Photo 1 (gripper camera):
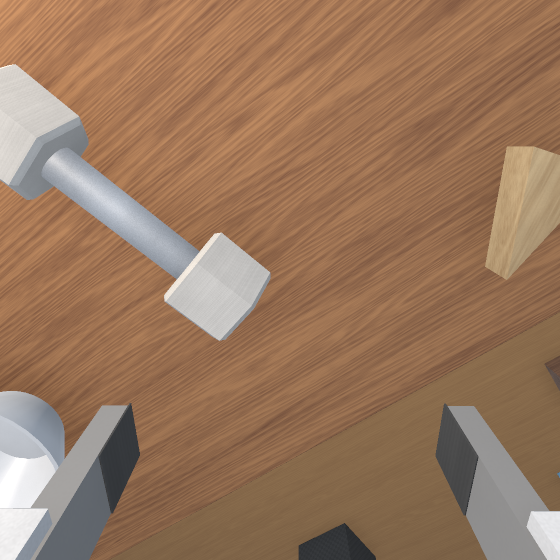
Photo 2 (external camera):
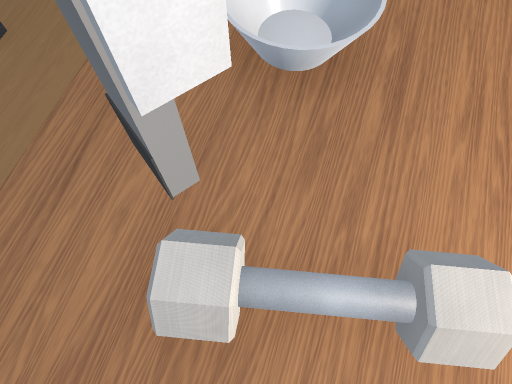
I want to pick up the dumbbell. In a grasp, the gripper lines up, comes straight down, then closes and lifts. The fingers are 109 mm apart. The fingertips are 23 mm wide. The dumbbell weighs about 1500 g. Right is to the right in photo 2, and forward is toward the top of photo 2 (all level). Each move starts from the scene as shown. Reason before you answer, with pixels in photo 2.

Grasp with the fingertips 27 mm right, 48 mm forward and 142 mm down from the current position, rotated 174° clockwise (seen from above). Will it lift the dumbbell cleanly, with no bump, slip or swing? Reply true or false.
Open fingertips: (113, 306) and (245, 197)
Their height above the table: 17 mm
Way in: clear.
The fingers overlap it by 39 mm from their tips.
They meet a corner or a slope.
That's too steep for friction to hold.
Answer: false

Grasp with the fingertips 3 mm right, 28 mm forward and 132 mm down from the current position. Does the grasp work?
Open fingertips: (55, 332) and (213, 226)
Their height above the table: 26 mm
Way in: a finger hits the dumbbell at (221, 236).
Answer: No
